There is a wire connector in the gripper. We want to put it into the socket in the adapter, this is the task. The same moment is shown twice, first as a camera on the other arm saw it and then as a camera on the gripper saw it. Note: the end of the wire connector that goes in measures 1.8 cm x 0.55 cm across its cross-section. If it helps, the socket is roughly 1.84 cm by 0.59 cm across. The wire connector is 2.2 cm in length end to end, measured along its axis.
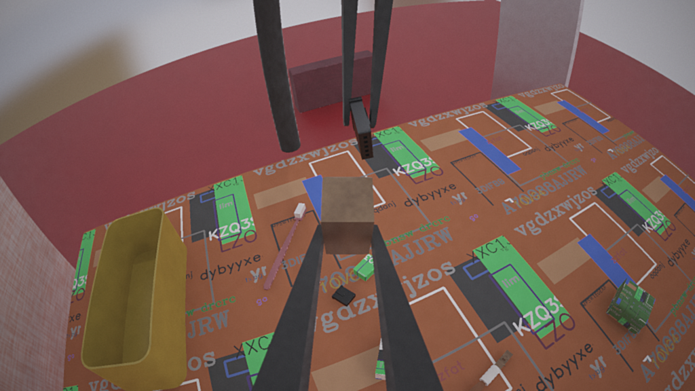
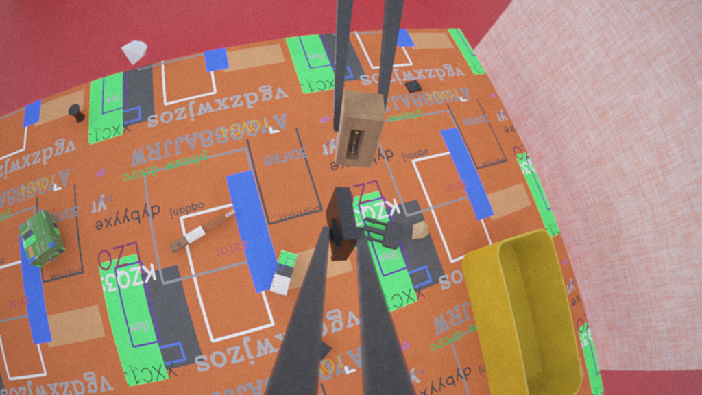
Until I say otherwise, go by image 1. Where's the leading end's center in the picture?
[366, 146]
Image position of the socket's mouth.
[351, 198]
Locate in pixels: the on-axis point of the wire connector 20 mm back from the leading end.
[357, 115]
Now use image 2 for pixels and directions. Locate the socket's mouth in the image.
[354, 145]
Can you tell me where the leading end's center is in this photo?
[336, 199]
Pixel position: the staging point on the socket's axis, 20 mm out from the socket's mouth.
[354, 180]
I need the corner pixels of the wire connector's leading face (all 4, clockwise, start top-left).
[335, 186], [349, 186], [338, 211], [325, 211]
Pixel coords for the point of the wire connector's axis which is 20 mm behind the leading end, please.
[344, 246]
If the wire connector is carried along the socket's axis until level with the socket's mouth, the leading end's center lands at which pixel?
[338, 148]
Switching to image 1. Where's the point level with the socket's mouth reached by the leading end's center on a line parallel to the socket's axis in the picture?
[368, 202]
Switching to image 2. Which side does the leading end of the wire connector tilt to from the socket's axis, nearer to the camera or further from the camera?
nearer
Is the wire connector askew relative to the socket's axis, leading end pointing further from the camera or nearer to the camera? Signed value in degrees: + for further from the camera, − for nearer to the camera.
-5
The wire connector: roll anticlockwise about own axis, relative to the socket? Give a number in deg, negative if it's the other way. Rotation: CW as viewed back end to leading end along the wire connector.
-6
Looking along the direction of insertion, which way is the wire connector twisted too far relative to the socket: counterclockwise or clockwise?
clockwise
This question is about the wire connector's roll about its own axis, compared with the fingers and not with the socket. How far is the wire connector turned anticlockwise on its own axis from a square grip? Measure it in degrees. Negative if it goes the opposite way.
-14
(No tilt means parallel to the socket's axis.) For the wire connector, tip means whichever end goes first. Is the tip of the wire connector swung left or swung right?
It's swung left.
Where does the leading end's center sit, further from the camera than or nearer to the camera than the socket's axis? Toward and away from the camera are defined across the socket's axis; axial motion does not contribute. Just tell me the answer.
further
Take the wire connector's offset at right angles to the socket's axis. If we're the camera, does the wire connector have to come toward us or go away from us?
toward us
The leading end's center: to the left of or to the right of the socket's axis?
left
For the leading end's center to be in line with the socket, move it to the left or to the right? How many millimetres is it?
right, 7.0 mm
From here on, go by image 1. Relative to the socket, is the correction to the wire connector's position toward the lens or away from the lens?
Toward the lens
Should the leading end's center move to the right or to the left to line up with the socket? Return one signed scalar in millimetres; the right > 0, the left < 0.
-6.5
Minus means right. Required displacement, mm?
6.5 mm
